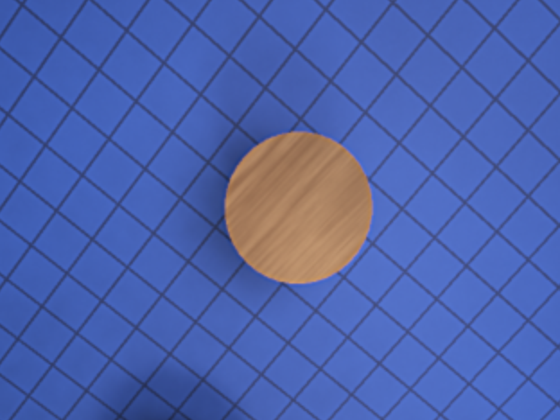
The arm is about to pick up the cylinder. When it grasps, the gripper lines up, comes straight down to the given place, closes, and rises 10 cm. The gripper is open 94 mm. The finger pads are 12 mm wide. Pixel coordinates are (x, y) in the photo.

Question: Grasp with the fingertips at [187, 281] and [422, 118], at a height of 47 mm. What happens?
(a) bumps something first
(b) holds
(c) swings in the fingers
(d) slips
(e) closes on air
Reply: b
